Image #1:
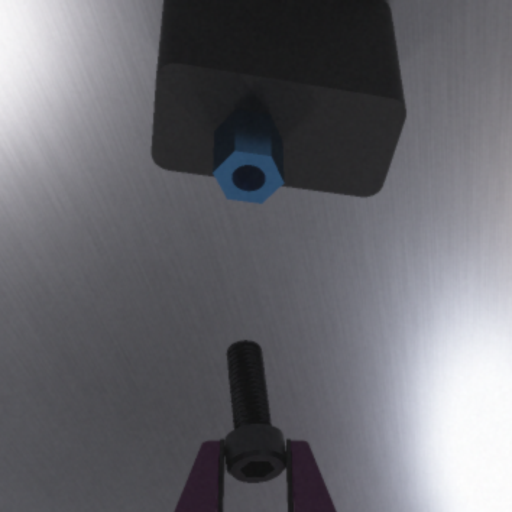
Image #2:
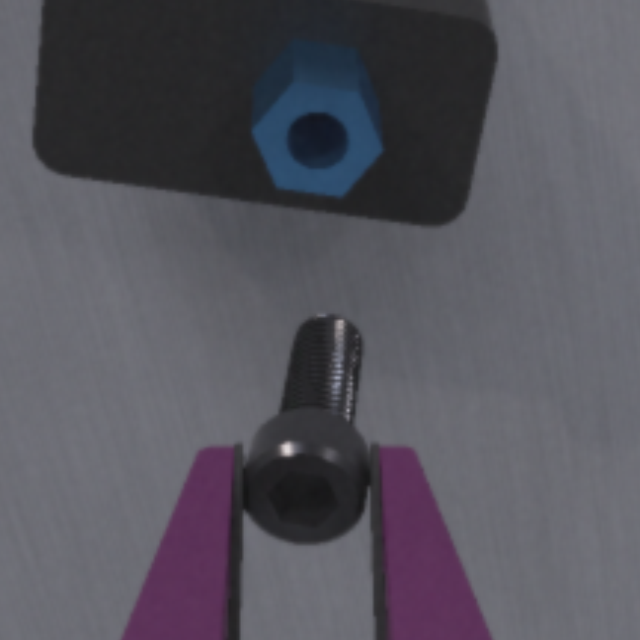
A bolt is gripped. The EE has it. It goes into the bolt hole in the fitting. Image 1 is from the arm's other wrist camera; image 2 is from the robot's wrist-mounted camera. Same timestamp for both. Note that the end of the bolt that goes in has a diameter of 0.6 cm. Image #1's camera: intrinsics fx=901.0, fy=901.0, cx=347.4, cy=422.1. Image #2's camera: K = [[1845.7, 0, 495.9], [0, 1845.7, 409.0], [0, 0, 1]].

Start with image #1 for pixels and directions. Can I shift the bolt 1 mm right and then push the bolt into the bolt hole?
Not yet. Tilt the bolt's rear end 5° left, pivoting on its tip. Then make that move, and guide it straight in.

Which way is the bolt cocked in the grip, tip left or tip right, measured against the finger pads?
left
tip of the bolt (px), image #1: (244,350)
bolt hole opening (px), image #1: (248,178)
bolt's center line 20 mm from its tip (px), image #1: (255,452)
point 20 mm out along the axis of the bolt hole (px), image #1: (248,254)
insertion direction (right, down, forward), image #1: [-0.06, -0.83, 0.56]
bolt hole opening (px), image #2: (317,140)
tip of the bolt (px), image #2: (328,342)
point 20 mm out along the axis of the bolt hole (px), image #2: (319,228)
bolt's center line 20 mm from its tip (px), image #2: (306,476)
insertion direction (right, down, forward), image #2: [-0.09, -0.53, 0.84]
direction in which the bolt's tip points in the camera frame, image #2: [0.00, -0.53, 0.85]
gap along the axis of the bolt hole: 42 mm
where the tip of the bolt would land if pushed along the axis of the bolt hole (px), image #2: (324,139)
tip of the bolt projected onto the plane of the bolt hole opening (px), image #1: (245,178)

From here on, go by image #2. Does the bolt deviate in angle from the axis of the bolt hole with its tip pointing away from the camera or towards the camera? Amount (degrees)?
0°
